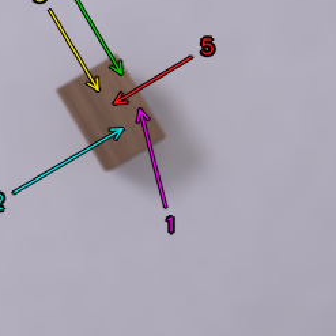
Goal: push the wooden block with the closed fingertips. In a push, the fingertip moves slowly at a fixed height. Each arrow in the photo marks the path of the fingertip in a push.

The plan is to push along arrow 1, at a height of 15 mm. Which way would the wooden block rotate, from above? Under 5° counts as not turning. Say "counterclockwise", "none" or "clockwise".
counterclockwise
